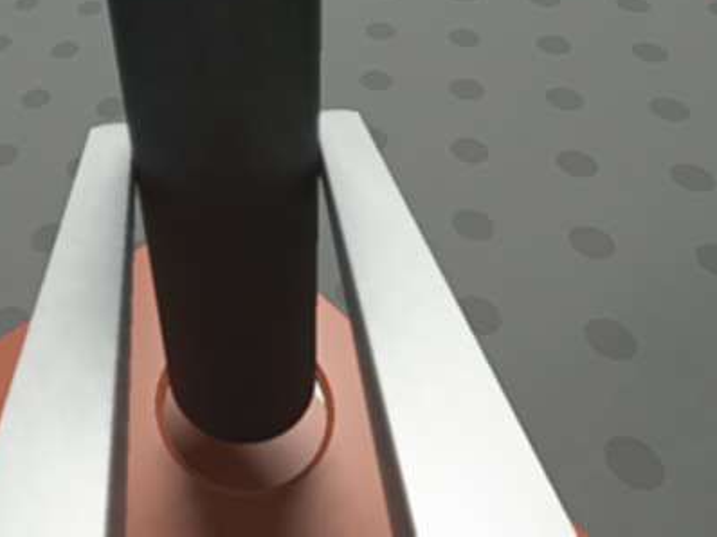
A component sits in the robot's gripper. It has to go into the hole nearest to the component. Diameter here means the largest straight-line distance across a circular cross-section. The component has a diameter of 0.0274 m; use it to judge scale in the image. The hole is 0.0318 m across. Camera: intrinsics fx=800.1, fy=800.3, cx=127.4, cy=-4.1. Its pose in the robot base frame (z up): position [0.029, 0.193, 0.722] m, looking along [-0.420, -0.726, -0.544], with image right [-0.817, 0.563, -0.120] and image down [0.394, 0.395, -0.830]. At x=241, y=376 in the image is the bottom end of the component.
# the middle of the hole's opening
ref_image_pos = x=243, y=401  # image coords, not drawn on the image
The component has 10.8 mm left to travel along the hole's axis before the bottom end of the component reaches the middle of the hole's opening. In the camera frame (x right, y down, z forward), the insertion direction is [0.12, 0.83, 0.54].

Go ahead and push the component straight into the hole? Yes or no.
Yes. It's lined up and straight, so guide it straight in.
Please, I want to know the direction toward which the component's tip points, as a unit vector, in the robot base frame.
[0.00, 0.00, -1.00]
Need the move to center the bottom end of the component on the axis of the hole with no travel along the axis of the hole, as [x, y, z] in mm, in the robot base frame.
[-0.7, -1.0, 0.0]
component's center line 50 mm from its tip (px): x=227, y=189
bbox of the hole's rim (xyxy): [162, 329, 325, 487]
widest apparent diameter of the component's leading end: 126 px
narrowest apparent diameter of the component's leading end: 117 px
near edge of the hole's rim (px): x=249, y=487
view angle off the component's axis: 31 deg
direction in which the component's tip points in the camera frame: [0.12, 0.83, 0.54]
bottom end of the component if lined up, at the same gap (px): x=240, y=370
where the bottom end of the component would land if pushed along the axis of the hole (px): x=243, y=407
